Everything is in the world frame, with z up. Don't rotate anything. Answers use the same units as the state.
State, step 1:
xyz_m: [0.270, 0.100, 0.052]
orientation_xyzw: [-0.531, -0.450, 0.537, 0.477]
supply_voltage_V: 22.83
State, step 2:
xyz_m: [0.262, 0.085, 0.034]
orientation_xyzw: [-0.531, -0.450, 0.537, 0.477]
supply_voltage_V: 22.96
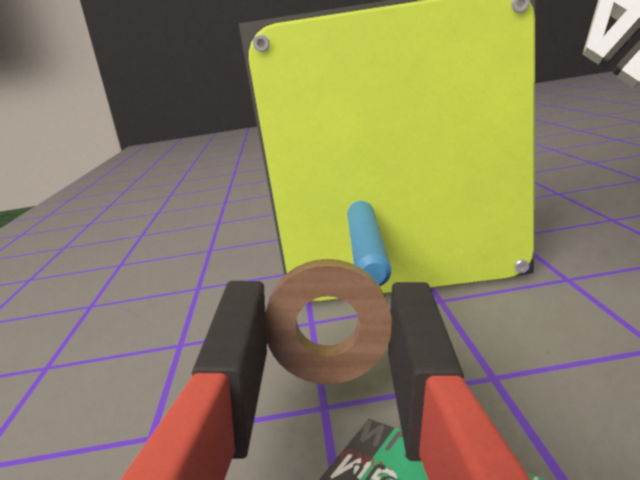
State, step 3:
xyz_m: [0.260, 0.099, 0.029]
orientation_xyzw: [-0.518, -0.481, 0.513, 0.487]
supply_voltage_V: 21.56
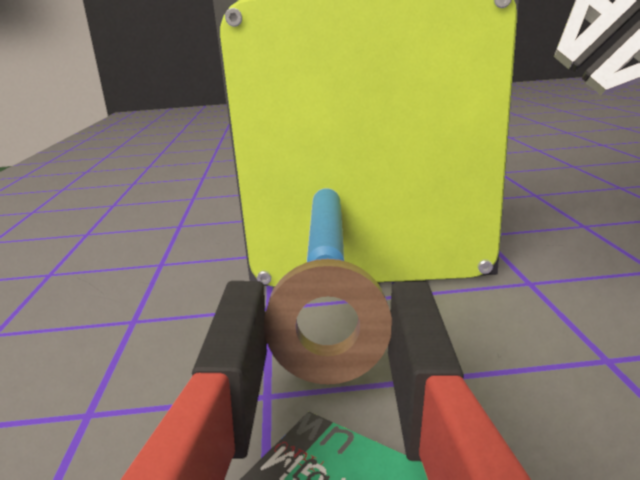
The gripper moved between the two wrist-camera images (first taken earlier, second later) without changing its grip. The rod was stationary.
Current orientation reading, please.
[-0.518, -0.481, 0.513, 0.487]
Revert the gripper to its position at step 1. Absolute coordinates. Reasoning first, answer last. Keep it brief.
Now at [0.260, 0.099, 0.029]
Move by [0.010, 0.001, 0.023]
x: 0.260 + 0.010 = 0.270
y: 0.099 + 0.001 = 0.100
z: 0.029 + 0.023 = 0.052
So: [0.270, 0.100, 0.052]
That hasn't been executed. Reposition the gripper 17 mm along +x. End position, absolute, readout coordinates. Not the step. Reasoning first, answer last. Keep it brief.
Now at [0.260, 0.099, 0.029]
Move by [0.017, 0.000, 0.000]
x: 0.260 + 0.017 = 0.277
y: 0.099 + 0.000 = 0.099
z: 0.029 + 0.000 = 0.029
So: [0.277, 0.099, 0.029]
